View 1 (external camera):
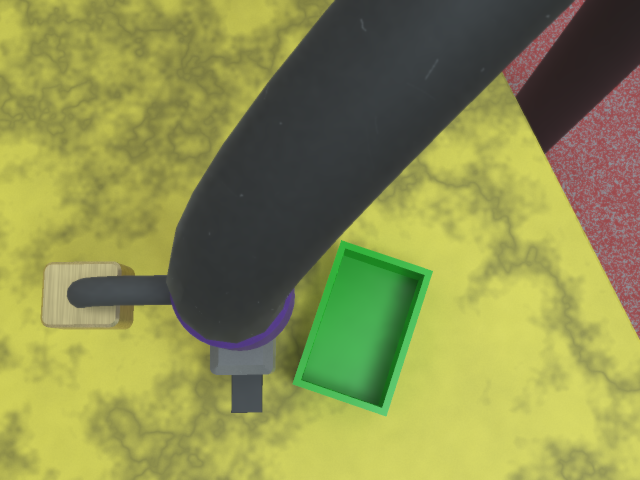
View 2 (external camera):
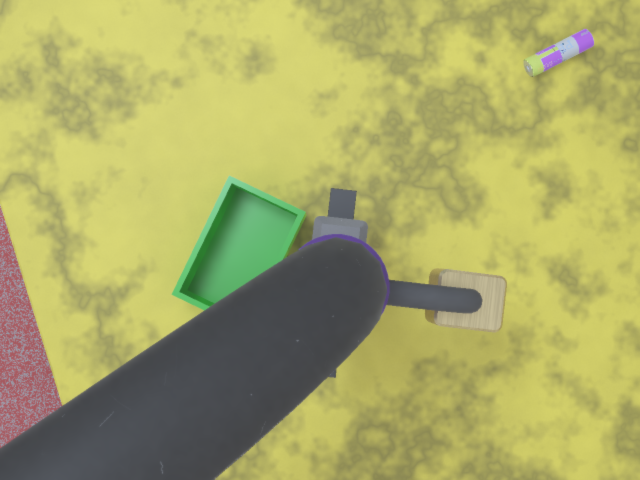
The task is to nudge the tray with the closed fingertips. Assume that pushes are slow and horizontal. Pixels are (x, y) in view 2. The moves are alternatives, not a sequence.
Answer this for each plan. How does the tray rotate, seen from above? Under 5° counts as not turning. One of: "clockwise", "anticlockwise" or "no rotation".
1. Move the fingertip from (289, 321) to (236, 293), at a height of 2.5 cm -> clockwise
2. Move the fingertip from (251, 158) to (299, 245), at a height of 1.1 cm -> clockwise
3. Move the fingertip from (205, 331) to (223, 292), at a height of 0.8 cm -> no rotation
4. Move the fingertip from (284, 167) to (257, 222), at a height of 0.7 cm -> no rotation
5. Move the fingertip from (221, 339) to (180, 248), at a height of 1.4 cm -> clockwise
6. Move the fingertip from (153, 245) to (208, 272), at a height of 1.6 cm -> anticlockwise
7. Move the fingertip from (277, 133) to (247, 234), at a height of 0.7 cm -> no rotation
